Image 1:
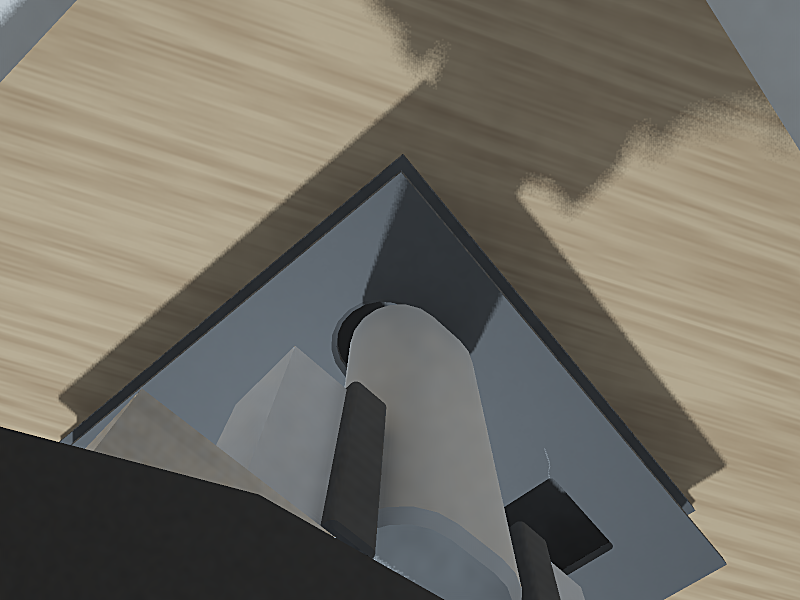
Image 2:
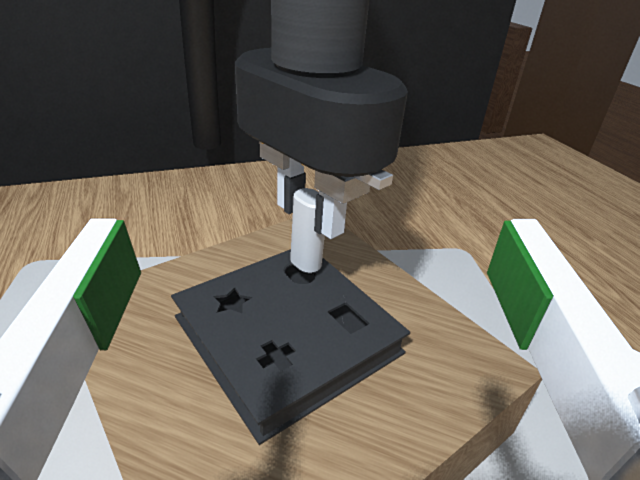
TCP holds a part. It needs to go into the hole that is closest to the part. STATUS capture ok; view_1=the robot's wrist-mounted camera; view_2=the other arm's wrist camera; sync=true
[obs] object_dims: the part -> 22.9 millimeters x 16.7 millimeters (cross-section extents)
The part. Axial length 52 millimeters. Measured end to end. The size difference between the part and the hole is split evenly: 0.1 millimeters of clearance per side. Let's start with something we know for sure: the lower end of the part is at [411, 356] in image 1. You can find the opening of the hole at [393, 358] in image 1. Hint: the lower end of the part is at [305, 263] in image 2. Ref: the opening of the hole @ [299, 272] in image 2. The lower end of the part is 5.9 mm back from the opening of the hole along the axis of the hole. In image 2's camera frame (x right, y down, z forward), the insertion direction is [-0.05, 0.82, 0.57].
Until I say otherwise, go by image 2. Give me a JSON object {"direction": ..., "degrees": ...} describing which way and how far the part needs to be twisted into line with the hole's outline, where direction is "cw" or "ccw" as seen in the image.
{"direction": "cw", "degrees": 6}
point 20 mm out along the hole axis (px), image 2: [300, 248]
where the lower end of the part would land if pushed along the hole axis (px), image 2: [305, 269]

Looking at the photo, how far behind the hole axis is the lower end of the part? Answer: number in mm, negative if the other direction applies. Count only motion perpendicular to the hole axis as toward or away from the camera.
3

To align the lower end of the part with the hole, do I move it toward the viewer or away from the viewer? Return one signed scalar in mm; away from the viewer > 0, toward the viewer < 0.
-3

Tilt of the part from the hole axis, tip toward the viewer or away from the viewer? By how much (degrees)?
2 degrees away

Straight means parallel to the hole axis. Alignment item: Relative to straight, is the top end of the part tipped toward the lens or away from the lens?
The top end is tipped 2° toward the lens.
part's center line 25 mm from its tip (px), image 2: [308, 232]
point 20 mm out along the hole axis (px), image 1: [389, 415]
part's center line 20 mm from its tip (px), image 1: [415, 421]
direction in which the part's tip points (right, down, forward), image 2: [-0.08, 0.80, 0.60]
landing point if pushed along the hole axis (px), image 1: [412, 342]

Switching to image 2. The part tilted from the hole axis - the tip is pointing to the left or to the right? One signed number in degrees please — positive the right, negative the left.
-2

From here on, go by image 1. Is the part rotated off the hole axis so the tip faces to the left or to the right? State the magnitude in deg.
2 degrees left

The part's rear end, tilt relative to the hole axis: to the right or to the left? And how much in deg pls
2 degrees right

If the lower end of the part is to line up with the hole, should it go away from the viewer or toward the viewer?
away

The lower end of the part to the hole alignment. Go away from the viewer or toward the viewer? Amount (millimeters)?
3 mm away
